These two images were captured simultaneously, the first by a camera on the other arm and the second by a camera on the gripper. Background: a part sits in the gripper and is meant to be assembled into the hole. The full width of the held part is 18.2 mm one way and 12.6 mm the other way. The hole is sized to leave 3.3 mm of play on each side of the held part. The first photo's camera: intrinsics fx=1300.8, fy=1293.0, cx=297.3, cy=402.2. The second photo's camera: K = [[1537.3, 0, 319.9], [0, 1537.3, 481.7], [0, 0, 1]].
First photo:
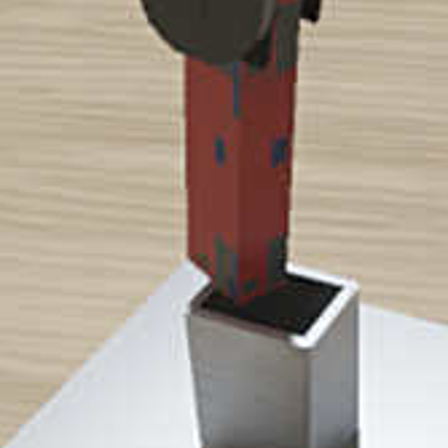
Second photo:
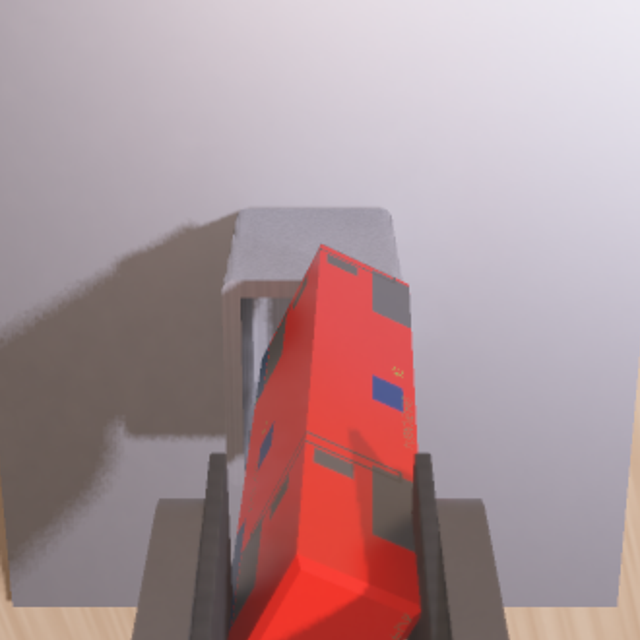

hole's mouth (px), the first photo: (271, 296)
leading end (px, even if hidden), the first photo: (236, 273)
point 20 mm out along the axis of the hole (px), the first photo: (266, 215)
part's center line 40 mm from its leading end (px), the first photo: (239, 110)
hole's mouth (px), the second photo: (313, 386)
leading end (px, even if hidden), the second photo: (334, 319)
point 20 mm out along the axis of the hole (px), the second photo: (312, 442)
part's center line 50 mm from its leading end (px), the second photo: (324, 518)
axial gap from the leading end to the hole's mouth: 1.2 mm
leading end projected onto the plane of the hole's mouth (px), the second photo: (334, 316)
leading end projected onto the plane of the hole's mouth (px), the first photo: (236, 278)
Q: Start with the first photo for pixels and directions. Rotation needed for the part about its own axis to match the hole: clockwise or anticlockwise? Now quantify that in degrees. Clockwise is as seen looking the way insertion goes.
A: anticlockwise, 26°
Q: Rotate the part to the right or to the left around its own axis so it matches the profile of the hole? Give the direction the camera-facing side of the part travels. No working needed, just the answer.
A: right
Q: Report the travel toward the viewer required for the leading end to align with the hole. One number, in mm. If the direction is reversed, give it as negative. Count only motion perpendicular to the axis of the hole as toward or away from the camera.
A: 7.5
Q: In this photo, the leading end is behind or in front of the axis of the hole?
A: behind
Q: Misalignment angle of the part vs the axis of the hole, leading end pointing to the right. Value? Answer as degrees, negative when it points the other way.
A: -5
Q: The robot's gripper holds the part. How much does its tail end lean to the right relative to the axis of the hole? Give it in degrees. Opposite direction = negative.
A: 5
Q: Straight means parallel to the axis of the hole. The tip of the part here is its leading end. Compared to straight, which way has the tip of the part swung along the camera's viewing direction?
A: Away from the camera
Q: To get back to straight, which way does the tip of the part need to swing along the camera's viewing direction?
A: Toward the camera
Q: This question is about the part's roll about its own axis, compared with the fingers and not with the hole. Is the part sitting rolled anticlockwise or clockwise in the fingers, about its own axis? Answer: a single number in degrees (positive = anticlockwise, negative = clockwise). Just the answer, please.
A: -26
